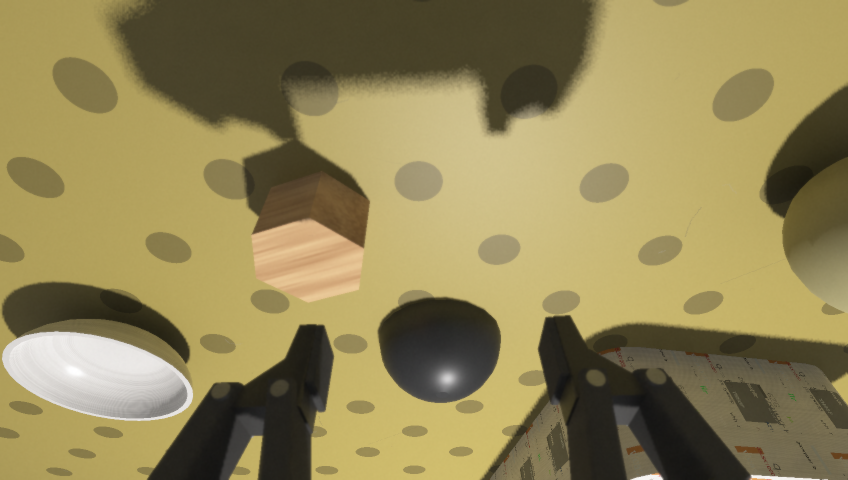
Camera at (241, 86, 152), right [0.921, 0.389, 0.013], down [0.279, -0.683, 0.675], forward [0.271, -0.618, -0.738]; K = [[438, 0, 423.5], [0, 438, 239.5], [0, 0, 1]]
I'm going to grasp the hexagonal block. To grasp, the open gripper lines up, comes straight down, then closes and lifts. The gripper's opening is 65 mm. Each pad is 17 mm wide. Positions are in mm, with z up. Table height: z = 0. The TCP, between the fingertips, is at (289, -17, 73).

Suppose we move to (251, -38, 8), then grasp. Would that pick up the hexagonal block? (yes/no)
yes

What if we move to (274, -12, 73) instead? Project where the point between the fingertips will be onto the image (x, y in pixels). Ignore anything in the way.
(394, 315)

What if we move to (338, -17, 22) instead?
(536, 261)
